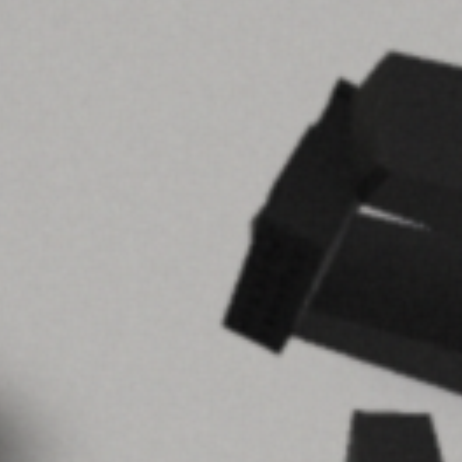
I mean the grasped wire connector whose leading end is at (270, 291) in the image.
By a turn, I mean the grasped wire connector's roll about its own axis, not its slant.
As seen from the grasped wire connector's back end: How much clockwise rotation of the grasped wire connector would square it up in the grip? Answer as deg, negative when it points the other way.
-12
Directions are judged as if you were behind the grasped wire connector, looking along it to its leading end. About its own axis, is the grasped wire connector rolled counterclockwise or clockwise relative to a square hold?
Clockwise
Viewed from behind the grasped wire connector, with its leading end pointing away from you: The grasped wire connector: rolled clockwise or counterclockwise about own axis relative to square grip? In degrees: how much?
12 deg clockwise
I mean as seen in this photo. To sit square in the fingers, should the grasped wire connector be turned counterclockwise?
No
